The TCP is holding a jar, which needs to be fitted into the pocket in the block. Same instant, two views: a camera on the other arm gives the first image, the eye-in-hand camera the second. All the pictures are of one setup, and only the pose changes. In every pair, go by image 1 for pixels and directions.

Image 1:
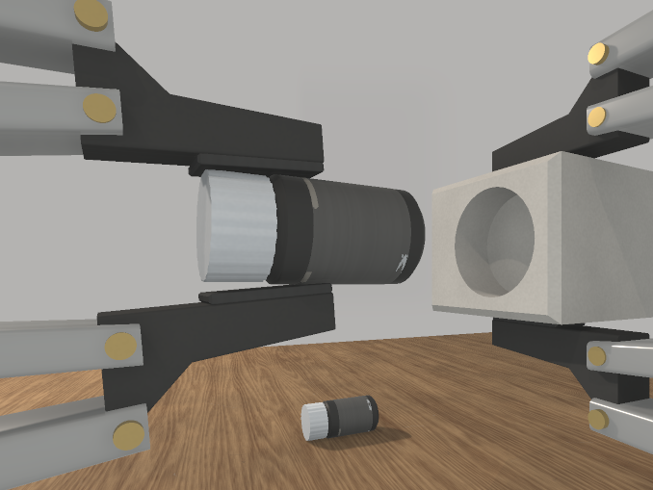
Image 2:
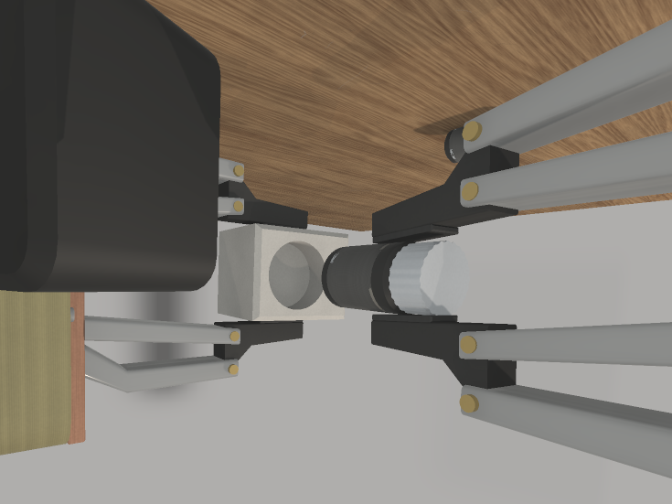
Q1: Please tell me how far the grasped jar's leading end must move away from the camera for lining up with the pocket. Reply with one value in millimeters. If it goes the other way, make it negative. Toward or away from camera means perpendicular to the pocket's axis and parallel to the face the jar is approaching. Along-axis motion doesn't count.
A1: -3.2
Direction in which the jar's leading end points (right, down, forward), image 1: [0.87, 0.00, 0.49]

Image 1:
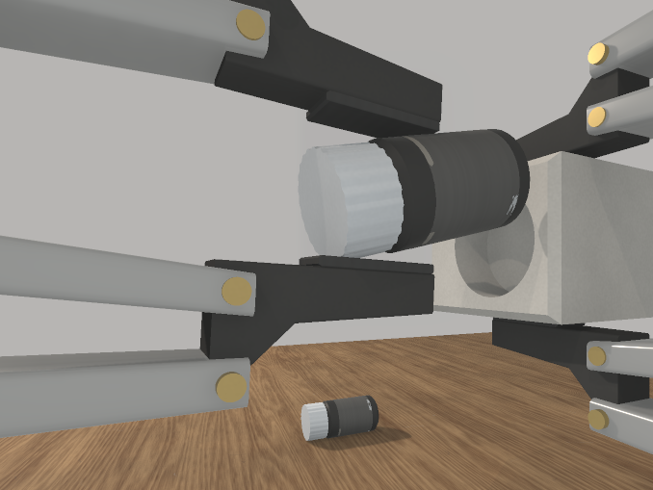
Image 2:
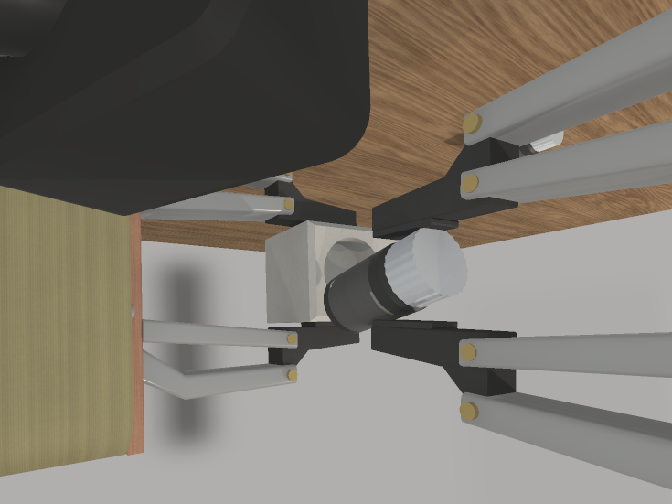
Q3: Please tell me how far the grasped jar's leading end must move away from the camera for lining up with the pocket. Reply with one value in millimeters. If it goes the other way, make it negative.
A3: +8.4
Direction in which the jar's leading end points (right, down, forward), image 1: [0.85, -0.23, 0.48]

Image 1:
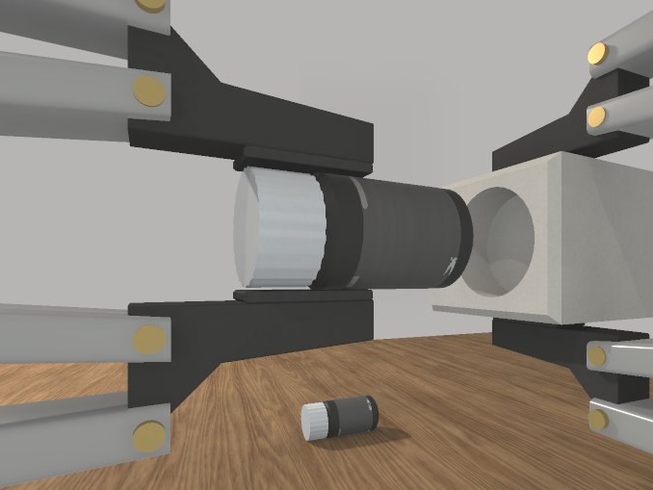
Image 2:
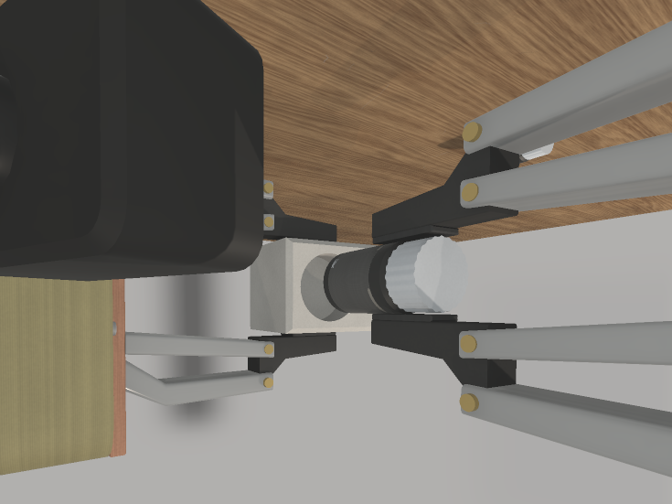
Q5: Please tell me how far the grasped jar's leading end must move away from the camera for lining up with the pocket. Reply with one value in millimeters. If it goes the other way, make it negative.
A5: +6.9
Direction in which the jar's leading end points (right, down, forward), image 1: [0.87, 0.00, 0.49]

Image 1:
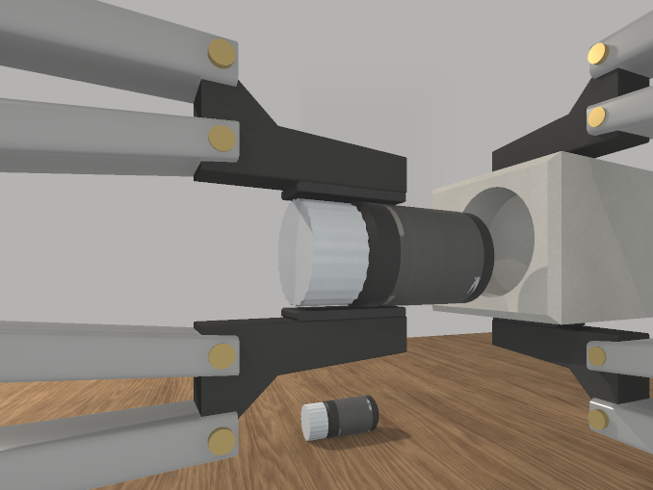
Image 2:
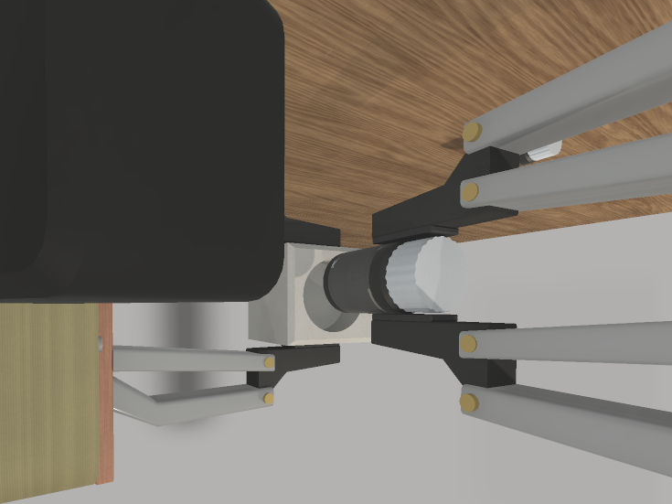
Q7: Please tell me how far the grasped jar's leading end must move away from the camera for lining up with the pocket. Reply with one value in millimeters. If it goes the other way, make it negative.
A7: +2.4
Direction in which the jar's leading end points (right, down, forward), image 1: [0.87, 0.00, 0.50]

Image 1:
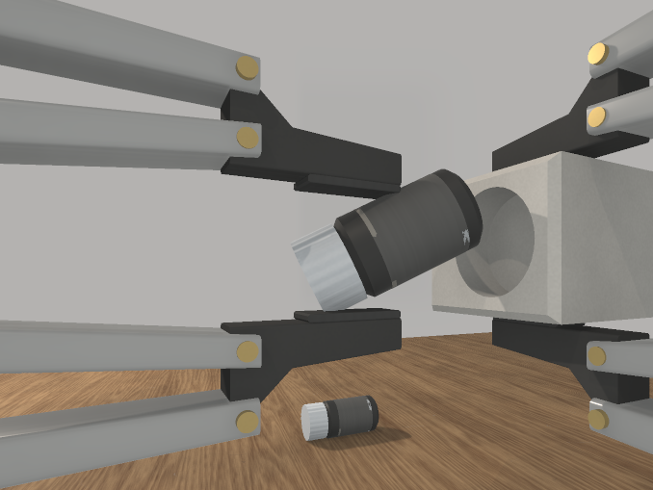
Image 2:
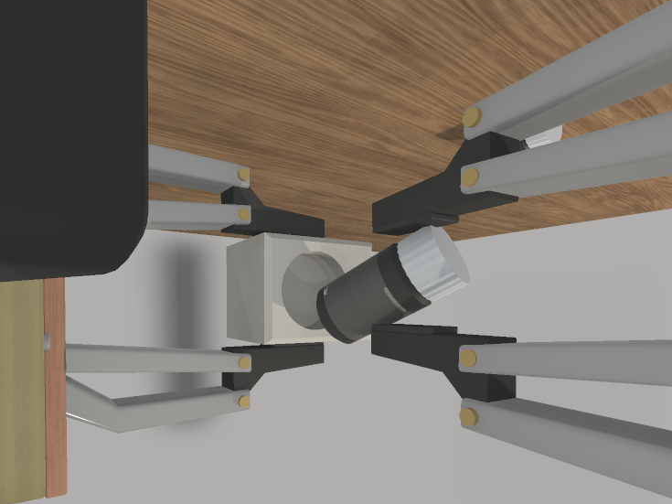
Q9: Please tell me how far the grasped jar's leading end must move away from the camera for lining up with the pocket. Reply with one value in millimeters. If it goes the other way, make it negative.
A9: -5.4
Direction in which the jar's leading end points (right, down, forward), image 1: [0.89, -0.44, 0.11]

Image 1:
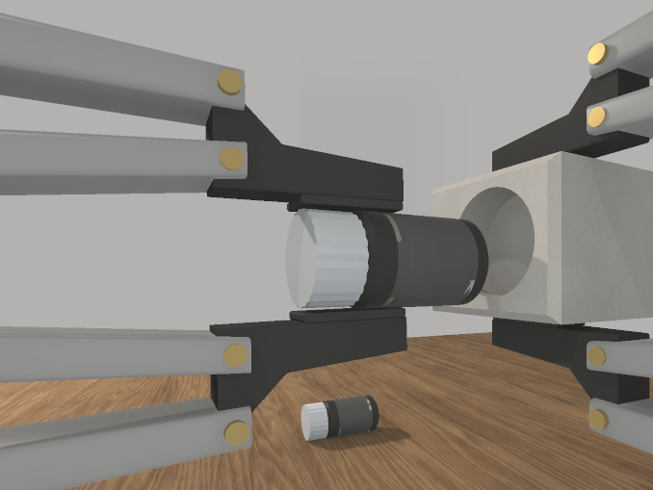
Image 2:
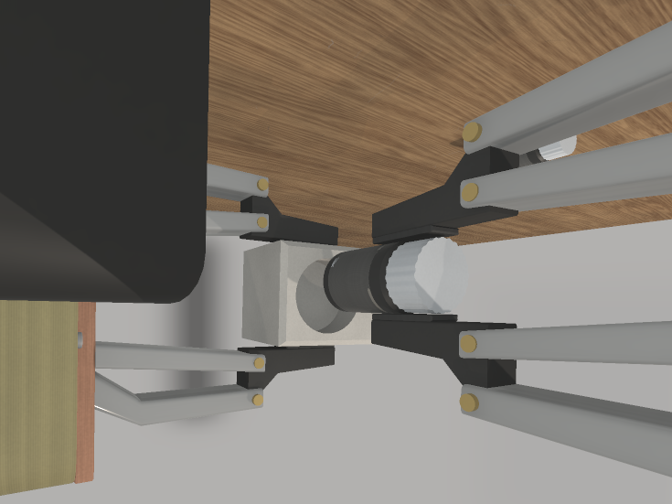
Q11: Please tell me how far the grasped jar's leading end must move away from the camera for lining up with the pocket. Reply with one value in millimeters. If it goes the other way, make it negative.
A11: -2.8
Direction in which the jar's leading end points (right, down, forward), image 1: [0.88, 0.00, 0.48]
